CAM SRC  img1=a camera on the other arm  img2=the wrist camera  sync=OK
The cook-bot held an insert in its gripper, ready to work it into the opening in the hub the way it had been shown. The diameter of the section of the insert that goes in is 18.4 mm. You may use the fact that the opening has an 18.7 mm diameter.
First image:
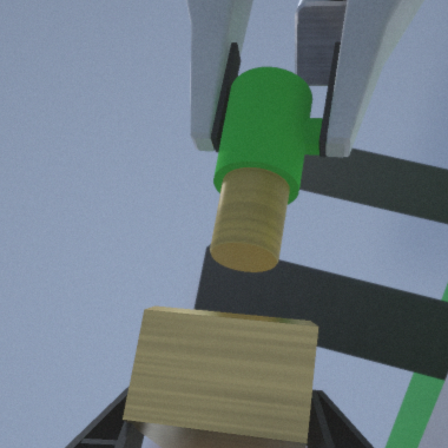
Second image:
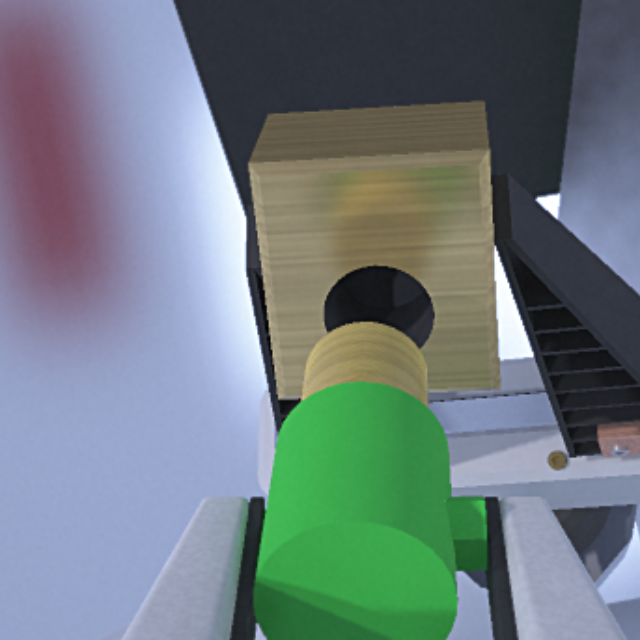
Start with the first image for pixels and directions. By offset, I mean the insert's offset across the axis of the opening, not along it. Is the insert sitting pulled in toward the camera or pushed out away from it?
Pushed out away from the camera, 1.9 mm.

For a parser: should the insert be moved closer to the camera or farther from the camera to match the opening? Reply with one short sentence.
It should be moved closer to the camera.

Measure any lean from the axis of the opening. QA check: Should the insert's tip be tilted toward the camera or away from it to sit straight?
The tip should be tilted 2° toward the camera.

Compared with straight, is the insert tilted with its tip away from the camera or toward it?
It's tilted with its tip away from the camera.
